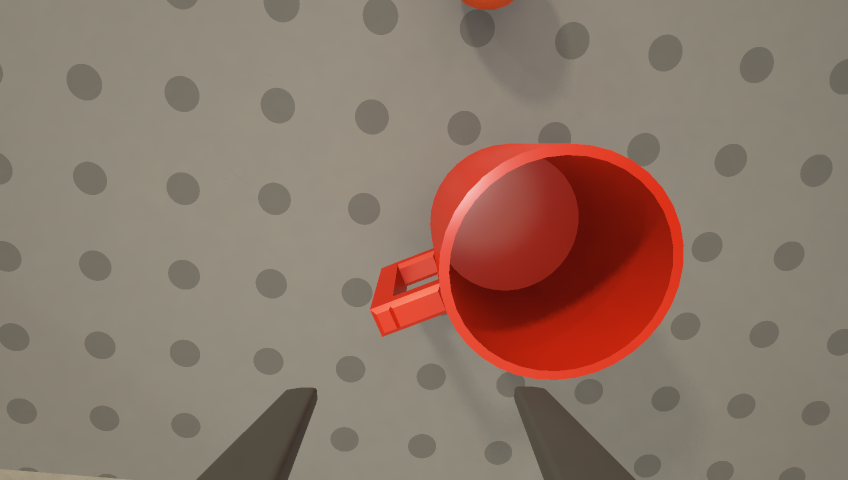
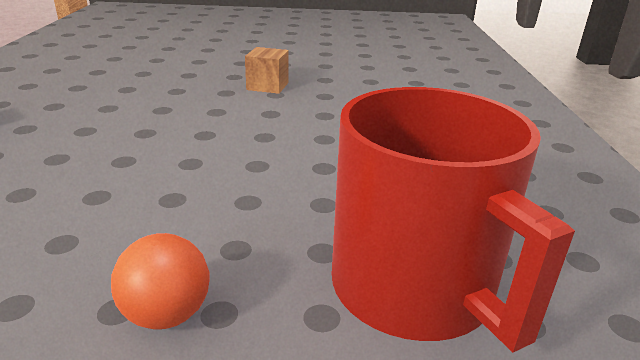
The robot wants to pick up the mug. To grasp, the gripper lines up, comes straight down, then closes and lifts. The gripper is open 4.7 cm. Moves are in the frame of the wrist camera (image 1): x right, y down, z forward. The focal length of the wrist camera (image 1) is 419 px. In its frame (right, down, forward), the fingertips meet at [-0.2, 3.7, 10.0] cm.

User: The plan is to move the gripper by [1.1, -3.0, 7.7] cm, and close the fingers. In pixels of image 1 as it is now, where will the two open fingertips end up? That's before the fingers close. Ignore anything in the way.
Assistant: [390, 256] and [502, 256]

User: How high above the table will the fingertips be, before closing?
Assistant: 5.1 cm

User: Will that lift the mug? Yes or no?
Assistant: Yes

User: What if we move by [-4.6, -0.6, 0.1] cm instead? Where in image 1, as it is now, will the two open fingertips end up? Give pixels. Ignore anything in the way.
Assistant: [127, 368] and [323, 368]

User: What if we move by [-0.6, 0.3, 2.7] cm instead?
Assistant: [319, 369] and [474, 368]
